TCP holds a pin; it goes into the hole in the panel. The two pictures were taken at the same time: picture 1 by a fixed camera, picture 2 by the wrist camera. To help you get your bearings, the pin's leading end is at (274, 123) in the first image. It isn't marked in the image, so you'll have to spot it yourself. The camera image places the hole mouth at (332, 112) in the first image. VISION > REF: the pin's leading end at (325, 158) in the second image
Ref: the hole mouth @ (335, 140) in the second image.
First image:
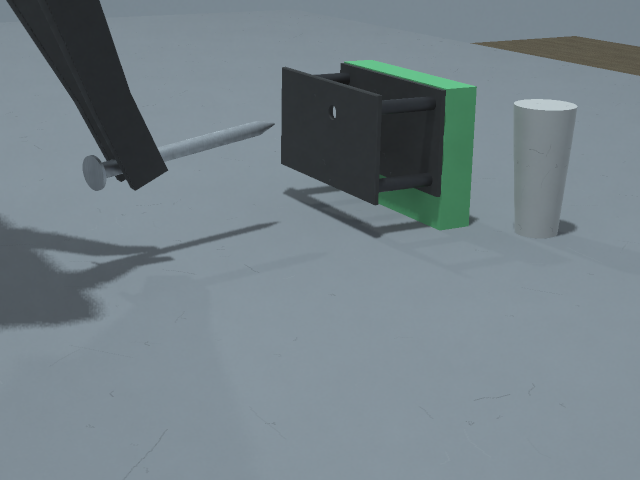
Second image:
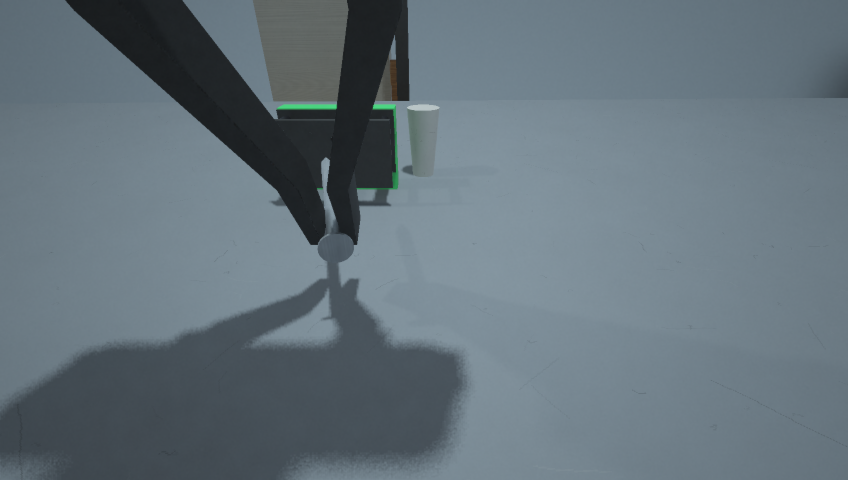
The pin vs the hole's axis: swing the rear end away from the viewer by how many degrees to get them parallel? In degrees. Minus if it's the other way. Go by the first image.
14

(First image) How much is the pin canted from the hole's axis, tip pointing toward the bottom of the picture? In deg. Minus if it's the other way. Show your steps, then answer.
Tip at (274, 123)
50 mm back along its center line: (163, 153)
If it were straight, that would be at (143, 135)
The difference has a component of 19.8 px toward the bottom of the picture
At about 2.99 px/mm, that's 19.8 / 2.99 = 6.6 mm
Its rear end leans asin(6.6 / 50) = 8° that way, so its tip points toward the top of the picture
Answer: -8
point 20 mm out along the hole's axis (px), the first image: (284, 116)
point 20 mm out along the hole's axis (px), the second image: (326, 151)
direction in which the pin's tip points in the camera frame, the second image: [-0.26, -0.56, 0.79]
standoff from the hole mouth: 24.4 mm
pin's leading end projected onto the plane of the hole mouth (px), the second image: (336, 144)
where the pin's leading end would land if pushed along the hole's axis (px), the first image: (332, 118)
